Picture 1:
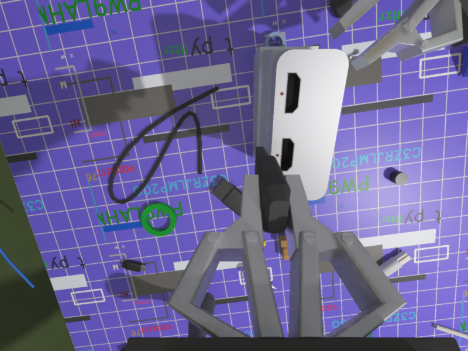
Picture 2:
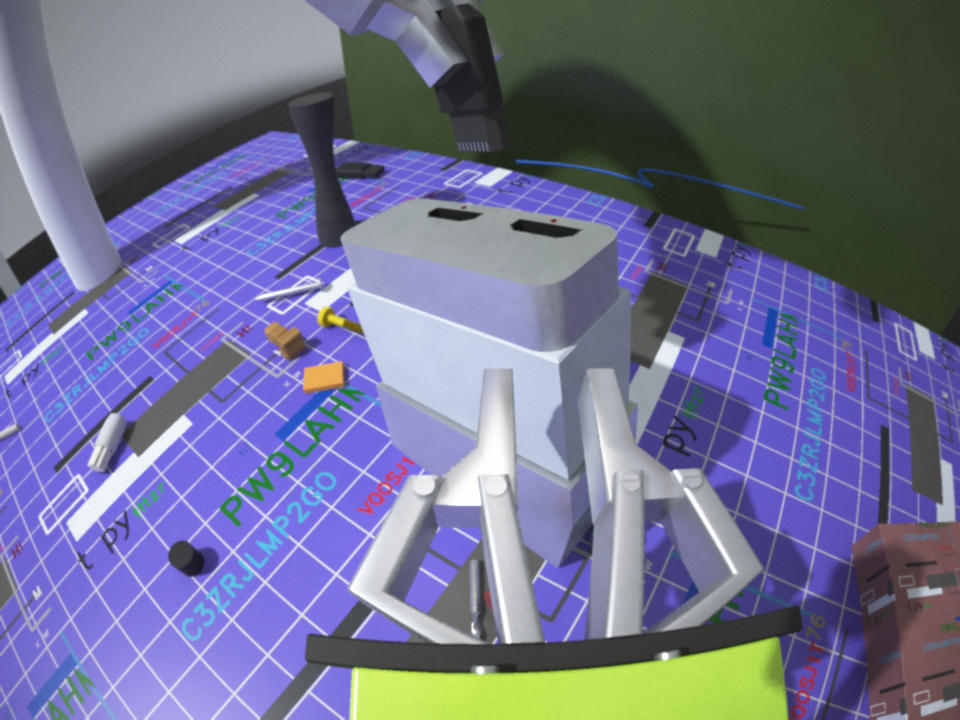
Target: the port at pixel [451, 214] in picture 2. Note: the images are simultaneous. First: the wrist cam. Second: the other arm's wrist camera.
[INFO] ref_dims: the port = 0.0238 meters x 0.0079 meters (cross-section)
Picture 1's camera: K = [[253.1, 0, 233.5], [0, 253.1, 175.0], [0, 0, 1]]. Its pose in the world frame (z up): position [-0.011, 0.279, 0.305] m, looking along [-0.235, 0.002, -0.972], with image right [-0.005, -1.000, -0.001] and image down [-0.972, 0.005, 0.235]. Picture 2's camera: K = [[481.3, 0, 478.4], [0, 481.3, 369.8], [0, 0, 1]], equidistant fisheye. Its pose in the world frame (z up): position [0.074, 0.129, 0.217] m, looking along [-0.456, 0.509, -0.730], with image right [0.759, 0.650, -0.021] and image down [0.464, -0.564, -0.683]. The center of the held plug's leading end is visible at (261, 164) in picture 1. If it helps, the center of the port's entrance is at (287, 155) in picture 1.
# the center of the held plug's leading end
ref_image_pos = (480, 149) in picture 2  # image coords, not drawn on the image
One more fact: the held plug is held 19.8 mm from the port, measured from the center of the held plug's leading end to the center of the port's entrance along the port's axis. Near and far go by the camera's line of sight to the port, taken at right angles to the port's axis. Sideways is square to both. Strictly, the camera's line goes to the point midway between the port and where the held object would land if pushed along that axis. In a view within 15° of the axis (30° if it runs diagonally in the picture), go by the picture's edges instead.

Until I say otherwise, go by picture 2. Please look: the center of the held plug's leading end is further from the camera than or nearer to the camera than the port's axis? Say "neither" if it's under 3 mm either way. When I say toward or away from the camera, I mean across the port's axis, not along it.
further
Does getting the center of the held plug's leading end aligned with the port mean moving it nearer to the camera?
yes
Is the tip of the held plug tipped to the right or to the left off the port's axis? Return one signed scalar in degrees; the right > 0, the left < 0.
2
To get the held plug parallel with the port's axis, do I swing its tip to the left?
yes
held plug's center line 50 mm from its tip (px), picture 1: (275, 209)
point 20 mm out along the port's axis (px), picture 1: (293, 166)
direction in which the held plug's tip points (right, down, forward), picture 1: [-0.03, -0.44, 0.90]
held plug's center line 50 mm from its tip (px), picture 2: (450, 23)
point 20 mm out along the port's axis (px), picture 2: (440, 164)
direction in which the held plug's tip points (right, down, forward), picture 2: [0.21, 0.75, 0.63]
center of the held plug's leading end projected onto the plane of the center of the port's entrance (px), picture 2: (489, 196)
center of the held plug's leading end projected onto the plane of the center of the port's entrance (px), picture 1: (258, 153)
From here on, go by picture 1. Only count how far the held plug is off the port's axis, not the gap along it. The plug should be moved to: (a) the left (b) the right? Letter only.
b
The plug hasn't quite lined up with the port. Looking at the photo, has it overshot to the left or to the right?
It has overshot to the left.
